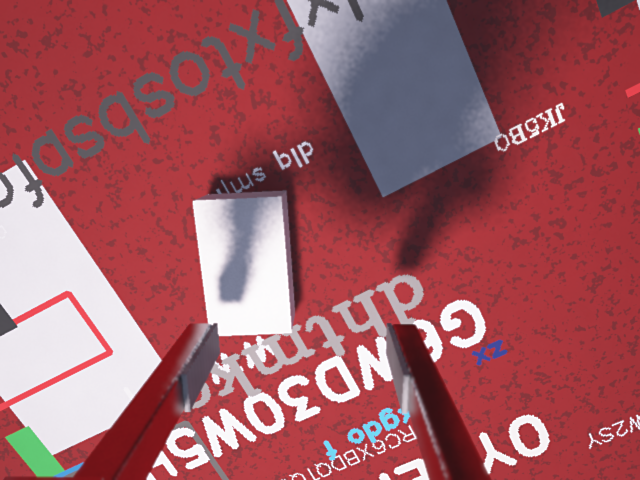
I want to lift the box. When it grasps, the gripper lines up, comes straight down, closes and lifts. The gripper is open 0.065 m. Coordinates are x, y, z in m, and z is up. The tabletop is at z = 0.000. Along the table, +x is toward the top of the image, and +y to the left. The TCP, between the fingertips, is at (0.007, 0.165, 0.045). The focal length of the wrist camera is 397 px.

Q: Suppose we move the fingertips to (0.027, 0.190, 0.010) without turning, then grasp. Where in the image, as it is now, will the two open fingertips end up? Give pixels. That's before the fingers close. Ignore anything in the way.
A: (183, 262) and (322, 261)

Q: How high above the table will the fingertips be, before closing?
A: 0.010 m

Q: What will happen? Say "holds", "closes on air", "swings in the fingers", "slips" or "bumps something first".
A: holds
